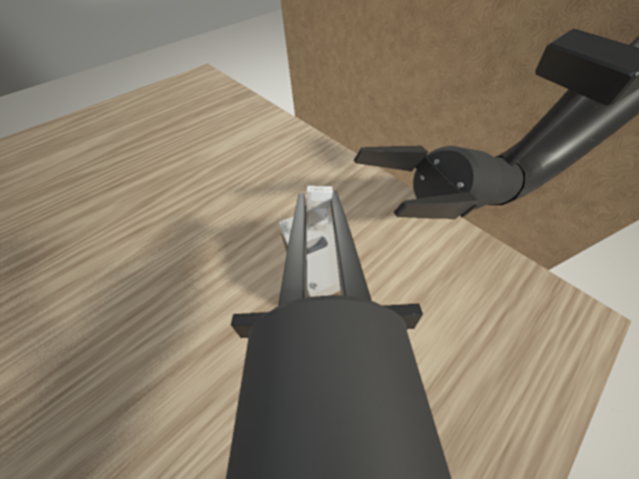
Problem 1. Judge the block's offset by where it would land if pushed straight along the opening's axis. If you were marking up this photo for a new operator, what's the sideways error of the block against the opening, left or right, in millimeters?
Right, 3 mm
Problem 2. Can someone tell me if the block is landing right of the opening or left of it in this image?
It's landing right of it.
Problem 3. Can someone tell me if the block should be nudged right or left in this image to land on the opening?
It should be nudged left.
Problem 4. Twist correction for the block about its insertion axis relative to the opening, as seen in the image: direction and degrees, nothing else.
counterclockwise 21.7°
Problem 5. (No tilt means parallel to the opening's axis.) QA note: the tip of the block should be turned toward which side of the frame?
Right
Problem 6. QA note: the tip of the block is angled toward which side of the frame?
Left
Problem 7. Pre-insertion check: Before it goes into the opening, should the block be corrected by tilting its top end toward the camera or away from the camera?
Its top end should be tilted 3.7° toward the camera.
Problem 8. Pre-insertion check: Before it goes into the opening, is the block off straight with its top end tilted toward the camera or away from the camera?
Its top end is tilted 3.7° away from the camera.
